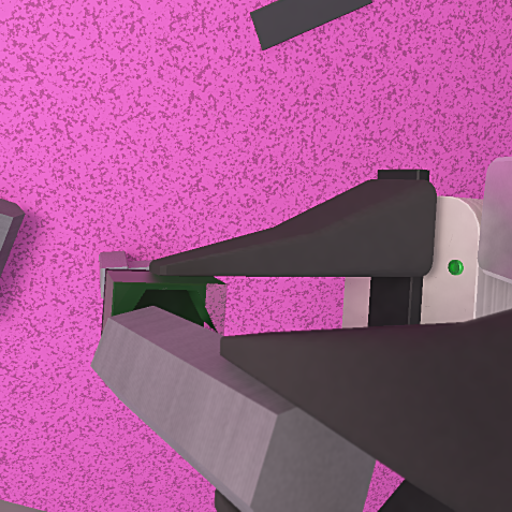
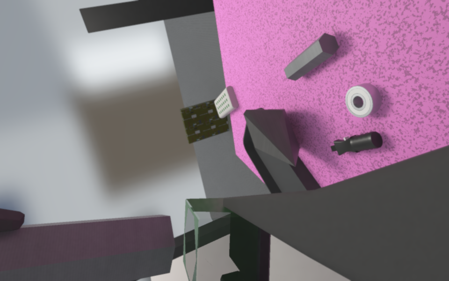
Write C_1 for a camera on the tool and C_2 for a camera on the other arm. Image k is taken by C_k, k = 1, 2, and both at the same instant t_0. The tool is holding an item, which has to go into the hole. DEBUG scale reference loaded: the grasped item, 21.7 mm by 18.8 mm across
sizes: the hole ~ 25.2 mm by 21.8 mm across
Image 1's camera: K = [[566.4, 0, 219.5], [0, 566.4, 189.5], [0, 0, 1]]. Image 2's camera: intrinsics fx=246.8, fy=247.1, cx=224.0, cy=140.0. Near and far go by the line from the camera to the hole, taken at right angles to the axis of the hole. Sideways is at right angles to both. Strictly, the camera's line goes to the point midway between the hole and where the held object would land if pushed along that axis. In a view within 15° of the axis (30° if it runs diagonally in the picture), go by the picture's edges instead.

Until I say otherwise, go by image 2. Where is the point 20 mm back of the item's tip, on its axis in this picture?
(105, 249)

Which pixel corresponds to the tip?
(165, 241)

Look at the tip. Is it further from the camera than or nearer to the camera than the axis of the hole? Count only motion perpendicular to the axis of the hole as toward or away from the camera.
further

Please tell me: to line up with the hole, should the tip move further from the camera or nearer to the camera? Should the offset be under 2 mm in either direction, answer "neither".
nearer

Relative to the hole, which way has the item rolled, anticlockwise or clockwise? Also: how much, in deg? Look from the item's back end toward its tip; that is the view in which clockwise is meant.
12° anticlockwise

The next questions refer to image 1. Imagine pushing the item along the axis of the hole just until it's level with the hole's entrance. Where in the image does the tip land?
(132, 343)

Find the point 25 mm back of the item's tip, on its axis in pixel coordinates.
(186, 384)

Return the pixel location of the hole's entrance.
(168, 334)

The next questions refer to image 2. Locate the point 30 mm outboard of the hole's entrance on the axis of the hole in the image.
(93, 251)

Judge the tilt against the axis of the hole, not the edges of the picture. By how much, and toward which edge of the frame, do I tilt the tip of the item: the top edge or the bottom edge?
3° toward the bottom edge

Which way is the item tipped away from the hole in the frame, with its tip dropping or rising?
rising

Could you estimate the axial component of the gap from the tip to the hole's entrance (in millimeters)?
8

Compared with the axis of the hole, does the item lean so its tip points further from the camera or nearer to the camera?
further

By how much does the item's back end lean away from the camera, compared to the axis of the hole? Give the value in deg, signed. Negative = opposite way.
-13

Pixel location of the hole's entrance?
(189, 243)

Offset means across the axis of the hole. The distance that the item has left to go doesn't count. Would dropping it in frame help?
Yes

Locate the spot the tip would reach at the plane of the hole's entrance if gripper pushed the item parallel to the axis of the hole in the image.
(185, 240)

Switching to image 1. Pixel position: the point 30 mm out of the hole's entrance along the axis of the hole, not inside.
(198, 373)

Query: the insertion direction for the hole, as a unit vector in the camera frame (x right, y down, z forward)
[-0.28, -0.01, 0.96]

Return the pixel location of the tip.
(136, 352)
